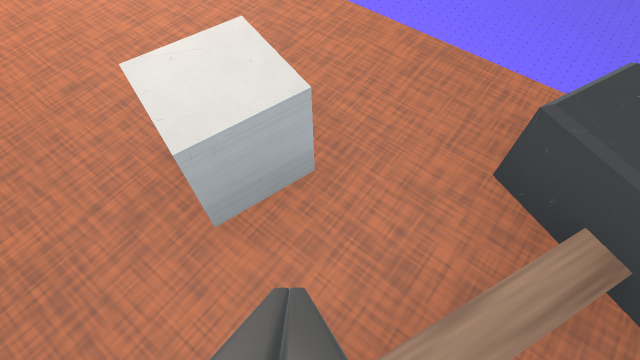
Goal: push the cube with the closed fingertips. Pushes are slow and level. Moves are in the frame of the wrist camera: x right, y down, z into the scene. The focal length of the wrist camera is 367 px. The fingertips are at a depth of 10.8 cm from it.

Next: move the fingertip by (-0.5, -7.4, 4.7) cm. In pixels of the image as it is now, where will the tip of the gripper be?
(286, 85)

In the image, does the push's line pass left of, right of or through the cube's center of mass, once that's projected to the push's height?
Right of it

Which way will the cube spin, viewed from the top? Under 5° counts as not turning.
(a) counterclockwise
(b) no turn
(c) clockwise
a
